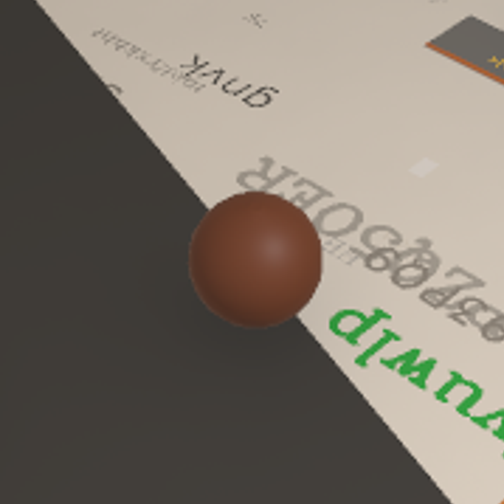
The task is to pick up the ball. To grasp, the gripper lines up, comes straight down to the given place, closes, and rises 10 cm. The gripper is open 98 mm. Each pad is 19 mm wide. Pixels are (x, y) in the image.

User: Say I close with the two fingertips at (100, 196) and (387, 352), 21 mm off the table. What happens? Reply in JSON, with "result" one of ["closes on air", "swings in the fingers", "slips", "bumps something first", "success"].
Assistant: {"result": "success"}
